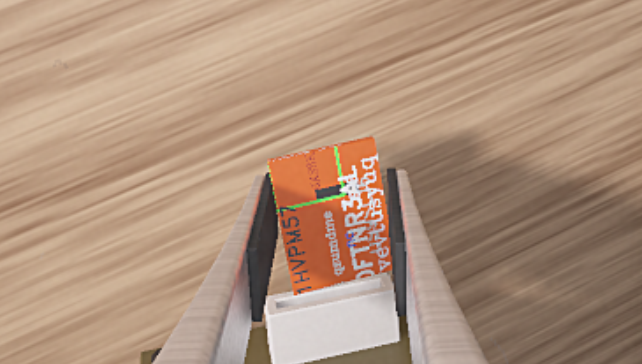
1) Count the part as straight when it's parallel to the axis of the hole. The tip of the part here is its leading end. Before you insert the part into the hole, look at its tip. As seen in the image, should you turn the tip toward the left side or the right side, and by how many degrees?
The left side, 5 degrees
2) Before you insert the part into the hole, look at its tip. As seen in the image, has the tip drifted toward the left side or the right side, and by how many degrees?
The right side, 5 degrees
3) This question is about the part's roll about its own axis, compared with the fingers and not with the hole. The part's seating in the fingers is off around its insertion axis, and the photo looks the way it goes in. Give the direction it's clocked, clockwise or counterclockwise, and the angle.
counterclockwise, 11°
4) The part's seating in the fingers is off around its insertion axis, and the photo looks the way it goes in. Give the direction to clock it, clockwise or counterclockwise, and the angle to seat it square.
clockwise, 11°
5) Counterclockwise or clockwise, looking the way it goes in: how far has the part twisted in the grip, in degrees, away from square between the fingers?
counterclockwise, 11 degrees
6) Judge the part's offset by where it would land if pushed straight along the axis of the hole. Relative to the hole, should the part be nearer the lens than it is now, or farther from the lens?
Farther
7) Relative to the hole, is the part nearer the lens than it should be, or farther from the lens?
Nearer
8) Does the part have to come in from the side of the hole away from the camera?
No
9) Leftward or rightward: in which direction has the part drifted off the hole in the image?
Rightward
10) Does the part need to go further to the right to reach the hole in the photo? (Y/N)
N
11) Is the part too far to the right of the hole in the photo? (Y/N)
Y
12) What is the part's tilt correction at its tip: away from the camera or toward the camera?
The tip needs 3° away from the camera.
